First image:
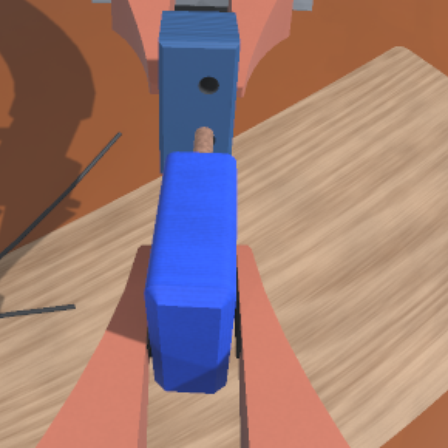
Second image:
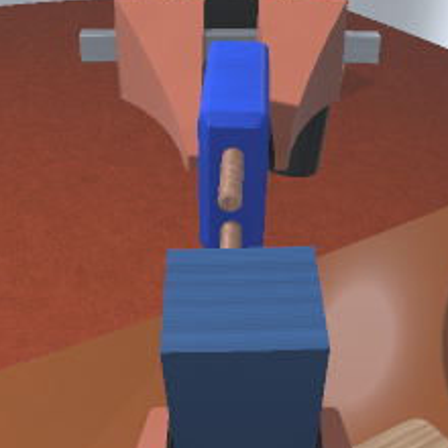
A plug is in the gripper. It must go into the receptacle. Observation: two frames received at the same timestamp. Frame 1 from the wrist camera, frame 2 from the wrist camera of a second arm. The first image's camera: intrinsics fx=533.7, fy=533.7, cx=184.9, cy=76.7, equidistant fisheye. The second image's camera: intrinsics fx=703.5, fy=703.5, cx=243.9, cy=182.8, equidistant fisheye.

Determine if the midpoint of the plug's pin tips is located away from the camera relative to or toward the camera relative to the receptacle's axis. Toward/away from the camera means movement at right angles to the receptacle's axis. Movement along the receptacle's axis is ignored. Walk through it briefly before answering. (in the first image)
The first image: tip at (203, 163), receptacle at (207, 114)
The second image: tip at (229, 242), receptacle at (223, 339)
Let g be the gap along the axis, d the offset away from the first image's camera, and s the offset to the right in the first image
s ≈ -1.2 mm
In the first image it looks 12.2 mm out along the axis: 0.57 g + 0.82 d + 0.01 s = 12.2
In the second image it looks 18.6 mm out along the axis: 0.77 g - 0.64 d + 0.03 s = 18.6
Solving: g = 23.2 mm, d = -1.2 mm
Answer: Toward

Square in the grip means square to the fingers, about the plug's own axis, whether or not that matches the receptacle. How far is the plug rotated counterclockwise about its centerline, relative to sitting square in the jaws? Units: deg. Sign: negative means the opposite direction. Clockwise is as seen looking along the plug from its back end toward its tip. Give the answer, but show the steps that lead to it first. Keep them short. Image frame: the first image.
Across its tip, its midline runs from (195, 163) to (212, 163)
Square in the fingers, that would run from (195, 163) to (212, 163)
So it's rolled about 0°
Answer: 0

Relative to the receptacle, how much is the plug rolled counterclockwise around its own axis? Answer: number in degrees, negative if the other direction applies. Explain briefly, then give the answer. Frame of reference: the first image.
Across its tip, its midline runs from (195, 163) to (212, 163)
Matched to the receptacle, that would run from (195, 163) to (212, 164)
So it's rolled about 2° counterclockwise
Answer: 2

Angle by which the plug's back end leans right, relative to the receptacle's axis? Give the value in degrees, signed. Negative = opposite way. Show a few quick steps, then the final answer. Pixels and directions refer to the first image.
Tip at (203, 163)
50 mm back along its center line: (190, 341)
If it were straight, that would be at (206, 341)
The difference has a component of 16.0 px left
At about 5.6 px/mm, that's 16.0 / 5.6 = 2.9 mm
Its back end leans asin(2.9 / 50) = 3° that way, so its tip points right
Answer: -3
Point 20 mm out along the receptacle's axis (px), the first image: (208, 159)
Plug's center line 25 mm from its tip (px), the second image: (233, 167)
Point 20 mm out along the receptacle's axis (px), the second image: (222, 259)
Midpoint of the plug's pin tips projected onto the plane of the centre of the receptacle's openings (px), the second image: (231, 334)
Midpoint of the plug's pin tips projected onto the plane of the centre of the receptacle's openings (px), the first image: (202, 110)

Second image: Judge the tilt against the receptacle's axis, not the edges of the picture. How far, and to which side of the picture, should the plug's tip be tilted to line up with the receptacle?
3° to the right

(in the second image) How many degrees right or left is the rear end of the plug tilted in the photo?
3° right.
